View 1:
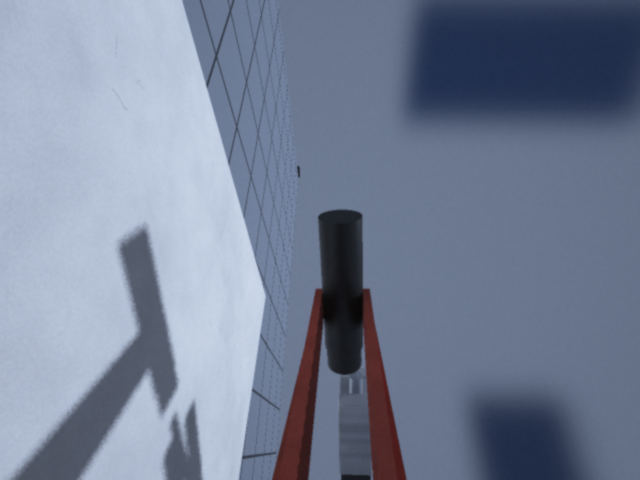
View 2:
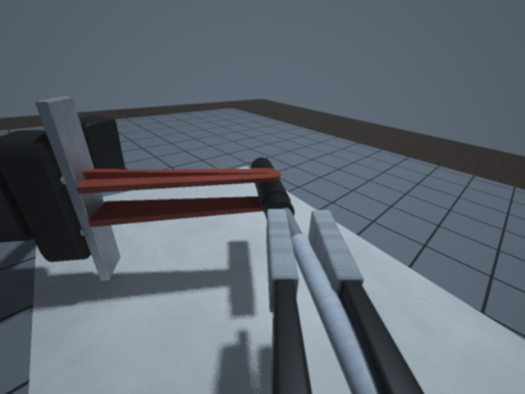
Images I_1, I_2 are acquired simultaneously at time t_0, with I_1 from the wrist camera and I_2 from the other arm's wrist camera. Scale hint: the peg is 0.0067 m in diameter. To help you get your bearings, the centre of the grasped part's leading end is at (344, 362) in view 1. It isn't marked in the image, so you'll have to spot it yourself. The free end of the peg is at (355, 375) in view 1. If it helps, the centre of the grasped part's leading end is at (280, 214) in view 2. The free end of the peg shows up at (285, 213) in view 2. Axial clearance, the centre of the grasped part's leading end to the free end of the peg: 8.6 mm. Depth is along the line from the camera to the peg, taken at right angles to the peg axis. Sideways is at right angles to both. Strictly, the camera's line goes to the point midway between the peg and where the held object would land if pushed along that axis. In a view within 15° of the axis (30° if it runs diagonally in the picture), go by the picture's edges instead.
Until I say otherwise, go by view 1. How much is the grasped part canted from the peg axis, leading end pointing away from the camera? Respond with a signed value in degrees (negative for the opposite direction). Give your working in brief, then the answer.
Leading end at (344, 362)
50 mm back along its center line: (341, 273)
If it were straight, that would be at (343, 274)
The difference has a component of 1.1 px further from the camera
At about 1.11 px/mm, that's 1.1 / 1.11 = 1.0 mm
Its rear end leans asin(1.0 / 50) = 1° that way, so its leading end points nearer to the camera
Final answer: -1
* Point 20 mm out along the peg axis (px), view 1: (355, 344)
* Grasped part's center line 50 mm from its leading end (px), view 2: (266, 180)
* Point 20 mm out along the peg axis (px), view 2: (276, 196)
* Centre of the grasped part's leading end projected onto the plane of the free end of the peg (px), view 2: (283, 222)
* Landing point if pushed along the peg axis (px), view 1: (344, 375)

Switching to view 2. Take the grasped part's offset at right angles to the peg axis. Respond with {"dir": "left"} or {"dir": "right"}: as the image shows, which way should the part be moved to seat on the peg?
{"dir": "right"}

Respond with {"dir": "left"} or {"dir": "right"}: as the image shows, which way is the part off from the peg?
{"dir": "left"}
